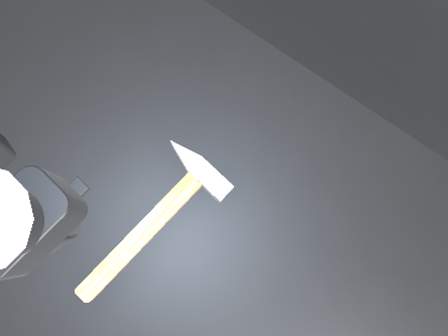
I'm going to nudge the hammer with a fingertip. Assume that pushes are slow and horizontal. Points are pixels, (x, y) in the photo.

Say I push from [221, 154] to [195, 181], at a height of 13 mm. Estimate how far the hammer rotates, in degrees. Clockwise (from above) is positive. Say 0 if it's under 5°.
0
